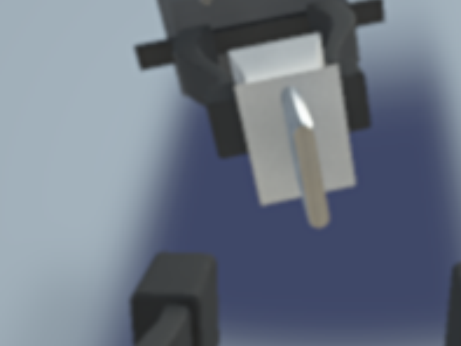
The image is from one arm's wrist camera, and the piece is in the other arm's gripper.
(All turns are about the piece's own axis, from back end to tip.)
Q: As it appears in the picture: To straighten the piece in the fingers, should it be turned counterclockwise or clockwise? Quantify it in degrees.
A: 0°
